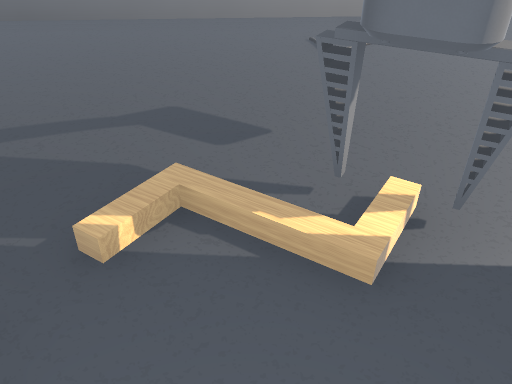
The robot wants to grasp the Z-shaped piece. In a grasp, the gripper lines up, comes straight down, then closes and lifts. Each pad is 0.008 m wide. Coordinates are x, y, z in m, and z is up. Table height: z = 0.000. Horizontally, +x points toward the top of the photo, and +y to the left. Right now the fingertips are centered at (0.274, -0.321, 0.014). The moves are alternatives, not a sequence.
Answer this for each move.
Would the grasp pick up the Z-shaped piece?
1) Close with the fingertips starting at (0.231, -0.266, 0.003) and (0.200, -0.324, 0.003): No.
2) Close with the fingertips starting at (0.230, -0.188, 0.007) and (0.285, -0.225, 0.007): Yes.
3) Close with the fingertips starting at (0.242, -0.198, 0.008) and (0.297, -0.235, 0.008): Yes.
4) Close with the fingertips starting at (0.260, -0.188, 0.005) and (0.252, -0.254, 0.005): No.
